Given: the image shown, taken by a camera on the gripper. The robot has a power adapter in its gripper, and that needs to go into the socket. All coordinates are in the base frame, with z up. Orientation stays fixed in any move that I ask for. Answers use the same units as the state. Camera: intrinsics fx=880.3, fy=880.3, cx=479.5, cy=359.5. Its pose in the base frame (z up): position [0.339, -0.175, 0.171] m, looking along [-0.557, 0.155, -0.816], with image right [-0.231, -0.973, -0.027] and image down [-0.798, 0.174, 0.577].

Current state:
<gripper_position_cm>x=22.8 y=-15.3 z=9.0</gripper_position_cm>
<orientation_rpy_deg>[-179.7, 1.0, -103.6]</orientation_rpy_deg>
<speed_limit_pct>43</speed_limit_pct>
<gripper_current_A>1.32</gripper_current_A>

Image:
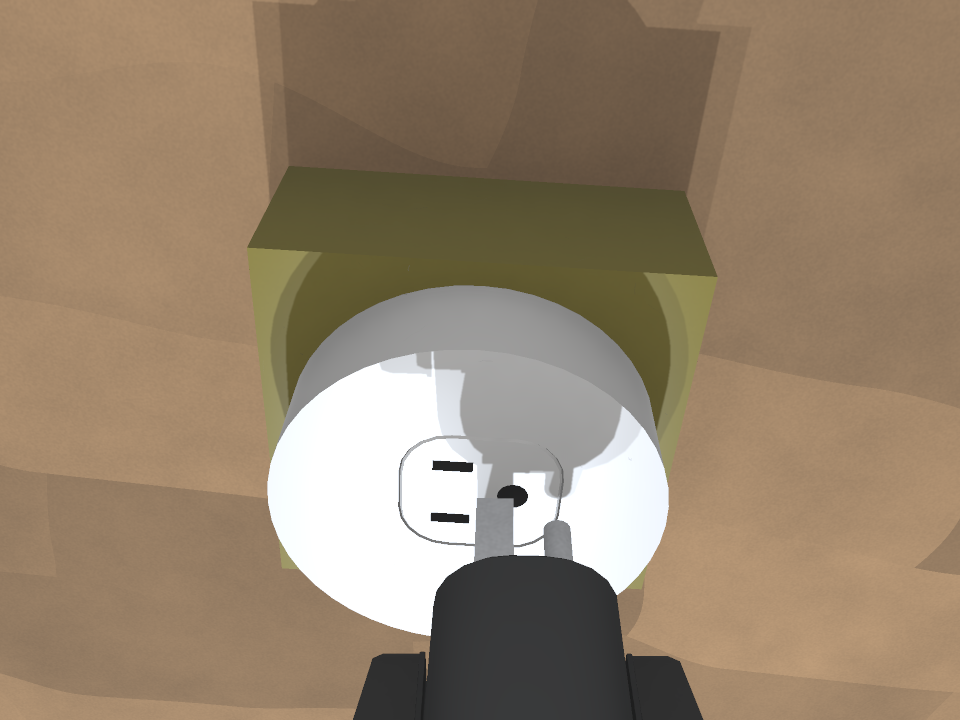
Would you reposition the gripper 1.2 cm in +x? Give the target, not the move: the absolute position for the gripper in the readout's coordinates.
x=24.0 y=-15.3 z=9.0

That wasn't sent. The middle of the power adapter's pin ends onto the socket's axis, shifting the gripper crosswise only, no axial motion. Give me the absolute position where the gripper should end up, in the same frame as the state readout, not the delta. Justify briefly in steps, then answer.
Now at x=22.8 y=-15.3 z=9.0
Move by x=0.5 y=0.7 z=0.0
x: 22.8 + 0.5 = 23.3
y: -15.3 + 0.7 = -14.6
z: 9.0 + 0.0 = 9.0
Final answer: x=23.3 y=-14.6 z=9.0
